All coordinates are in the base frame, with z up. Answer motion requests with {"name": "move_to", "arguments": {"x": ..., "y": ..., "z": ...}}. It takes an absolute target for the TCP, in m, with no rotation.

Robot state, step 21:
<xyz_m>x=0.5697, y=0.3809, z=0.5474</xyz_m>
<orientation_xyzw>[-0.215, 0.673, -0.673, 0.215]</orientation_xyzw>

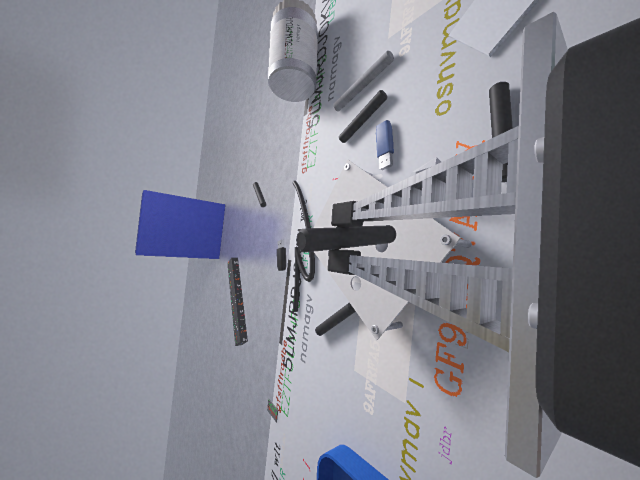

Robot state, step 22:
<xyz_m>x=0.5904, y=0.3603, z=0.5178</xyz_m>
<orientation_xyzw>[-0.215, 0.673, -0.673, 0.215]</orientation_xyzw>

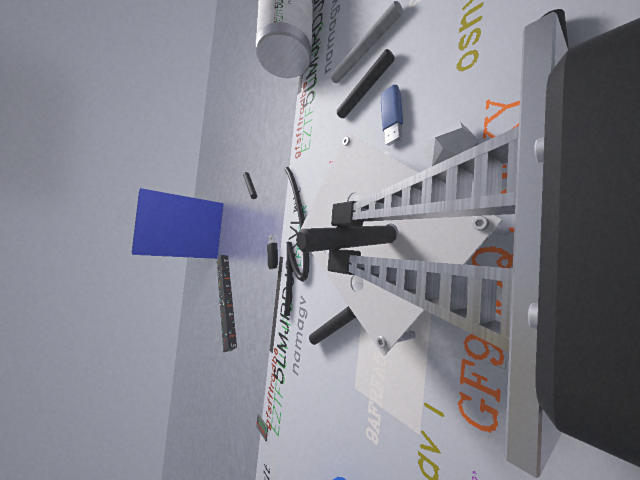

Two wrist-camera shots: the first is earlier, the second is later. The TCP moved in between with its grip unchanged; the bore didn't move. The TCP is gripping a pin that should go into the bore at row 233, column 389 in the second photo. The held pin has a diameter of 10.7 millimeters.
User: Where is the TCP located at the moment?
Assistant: x=0.5904, y=0.3603, z=0.5178
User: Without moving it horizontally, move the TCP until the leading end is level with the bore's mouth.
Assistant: {"name": "move_to", "arguments": {"x": 0.5904, "y": 0.3603, "z": 0.5170}}
